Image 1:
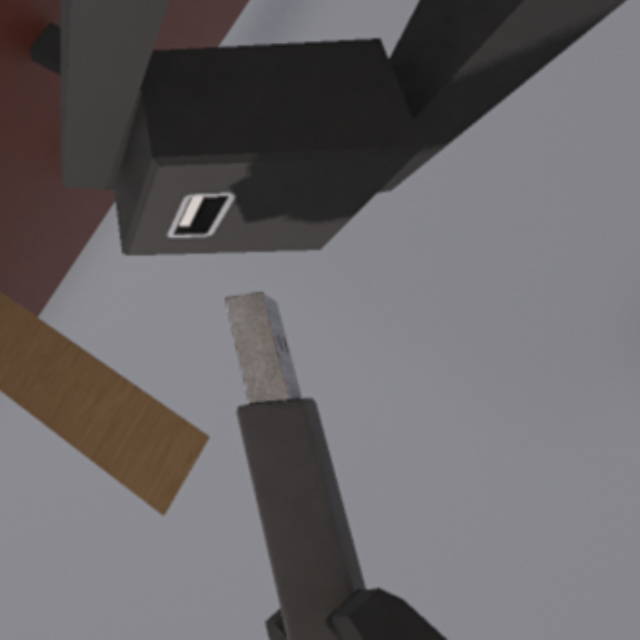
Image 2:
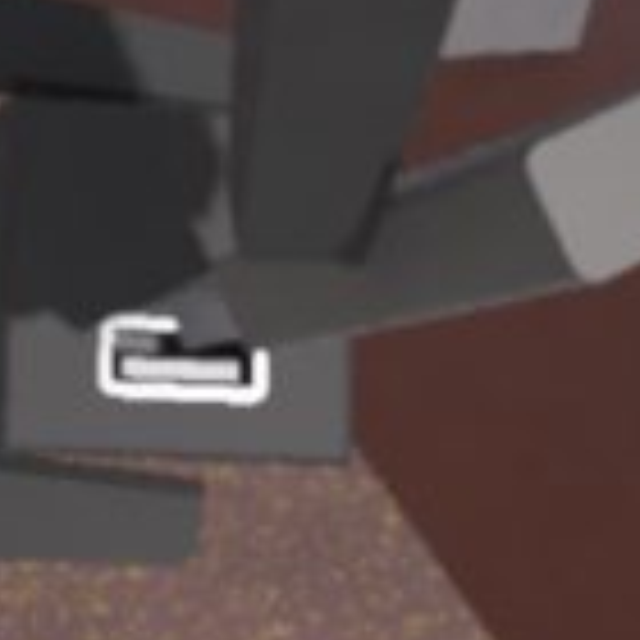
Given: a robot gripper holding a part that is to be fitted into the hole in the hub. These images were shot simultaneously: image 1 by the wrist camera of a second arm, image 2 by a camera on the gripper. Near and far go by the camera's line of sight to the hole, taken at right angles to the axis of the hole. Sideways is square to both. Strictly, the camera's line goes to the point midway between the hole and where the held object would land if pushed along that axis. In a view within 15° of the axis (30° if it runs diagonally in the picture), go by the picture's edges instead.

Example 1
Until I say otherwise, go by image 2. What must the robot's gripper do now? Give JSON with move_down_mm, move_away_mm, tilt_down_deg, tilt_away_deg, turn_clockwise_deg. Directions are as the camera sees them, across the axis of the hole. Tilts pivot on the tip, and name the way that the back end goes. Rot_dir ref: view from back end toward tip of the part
{"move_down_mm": 4.4, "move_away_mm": -1.9, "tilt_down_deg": 3, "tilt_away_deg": -9, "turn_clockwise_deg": 26}
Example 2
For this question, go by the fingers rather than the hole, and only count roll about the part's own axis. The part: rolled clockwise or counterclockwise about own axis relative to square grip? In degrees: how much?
25° counterclockwise
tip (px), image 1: [251, 299]
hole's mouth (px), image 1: [199, 216]
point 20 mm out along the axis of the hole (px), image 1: [229, 373]
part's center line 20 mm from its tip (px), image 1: [295, 476]
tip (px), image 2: [238, 293]
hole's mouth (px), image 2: [183, 358]
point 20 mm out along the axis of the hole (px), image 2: [263, 351]
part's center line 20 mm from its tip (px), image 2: [378, 251]
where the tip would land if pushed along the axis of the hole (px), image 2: [197, 301]
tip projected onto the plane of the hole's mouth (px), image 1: [233, 218]
